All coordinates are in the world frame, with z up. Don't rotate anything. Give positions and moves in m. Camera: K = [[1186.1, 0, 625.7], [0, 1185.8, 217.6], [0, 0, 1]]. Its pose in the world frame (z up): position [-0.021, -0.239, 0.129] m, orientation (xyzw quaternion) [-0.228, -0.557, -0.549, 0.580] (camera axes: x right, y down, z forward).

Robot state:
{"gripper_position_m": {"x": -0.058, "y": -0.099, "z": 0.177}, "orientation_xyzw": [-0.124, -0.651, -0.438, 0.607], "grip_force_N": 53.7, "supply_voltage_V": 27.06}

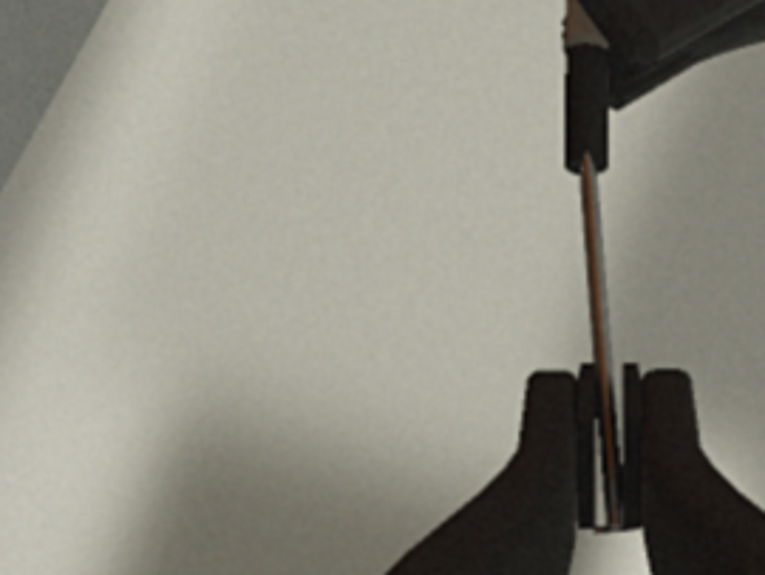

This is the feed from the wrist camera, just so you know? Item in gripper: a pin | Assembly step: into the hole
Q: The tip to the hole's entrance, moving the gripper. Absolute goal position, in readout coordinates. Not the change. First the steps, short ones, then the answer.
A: Now at {"x": -0.058, "y": -0.099, "z": 0.177}
Move by {"x": -0.001, "y": 0.007, "z": 0.002}
x: -0.058 - 0.001 = -0.059
y: -0.099 + 0.007 = -0.092
z: 0.177 + 0.002 = 0.179
Answer: {"x": -0.059, "y": -0.092, "z": 0.179}
